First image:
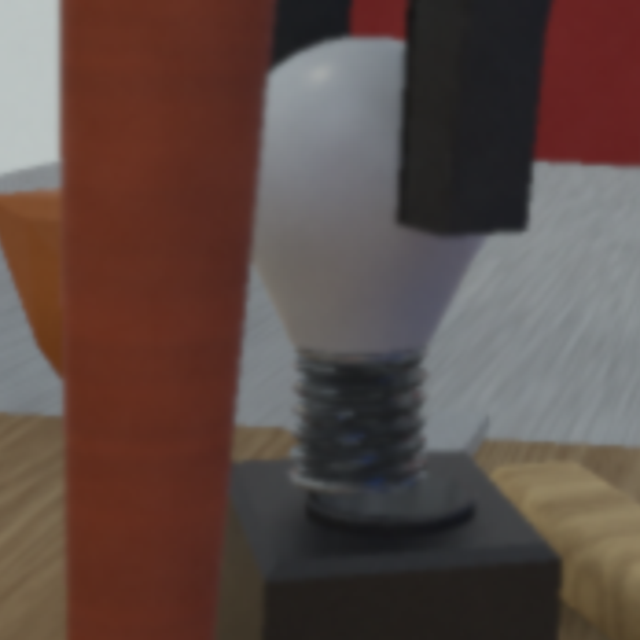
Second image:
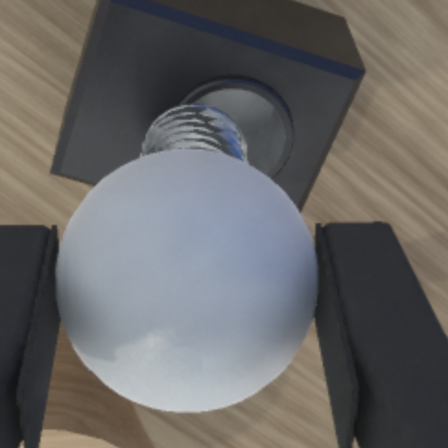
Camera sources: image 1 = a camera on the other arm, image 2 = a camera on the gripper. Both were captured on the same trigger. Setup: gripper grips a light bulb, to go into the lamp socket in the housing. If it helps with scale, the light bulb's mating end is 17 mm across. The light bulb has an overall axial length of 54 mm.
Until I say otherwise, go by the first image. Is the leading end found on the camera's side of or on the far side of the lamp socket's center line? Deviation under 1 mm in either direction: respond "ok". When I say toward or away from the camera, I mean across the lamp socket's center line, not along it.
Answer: far side
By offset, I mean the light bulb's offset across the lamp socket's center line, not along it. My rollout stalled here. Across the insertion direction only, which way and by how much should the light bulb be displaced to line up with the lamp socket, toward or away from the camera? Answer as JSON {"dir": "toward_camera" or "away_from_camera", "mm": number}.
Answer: {"dir": "toward_camera", "mm": 4.3}
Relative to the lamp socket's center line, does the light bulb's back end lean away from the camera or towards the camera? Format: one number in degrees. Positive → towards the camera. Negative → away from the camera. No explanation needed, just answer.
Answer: -2
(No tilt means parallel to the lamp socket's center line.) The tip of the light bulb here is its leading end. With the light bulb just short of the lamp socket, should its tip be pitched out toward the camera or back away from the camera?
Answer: Back away from the camera
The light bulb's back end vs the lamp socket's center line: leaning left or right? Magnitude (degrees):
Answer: left, 1°
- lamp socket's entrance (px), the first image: (392, 493)
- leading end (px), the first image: (357, 479)
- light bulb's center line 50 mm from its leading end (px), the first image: (368, 72)
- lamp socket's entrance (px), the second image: (231, 139)
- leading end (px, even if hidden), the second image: (194, 148)
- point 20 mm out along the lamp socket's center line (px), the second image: (236, 201)
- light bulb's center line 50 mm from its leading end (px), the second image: (183, 340)
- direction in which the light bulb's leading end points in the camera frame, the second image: [0.03, -0.55, 0.83]
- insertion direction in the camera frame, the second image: [-0.01, -0.55, 0.83]
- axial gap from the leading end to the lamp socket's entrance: 0.4 mm
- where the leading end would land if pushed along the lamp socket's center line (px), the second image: (194, 147)
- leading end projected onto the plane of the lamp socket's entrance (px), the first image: (357, 482)
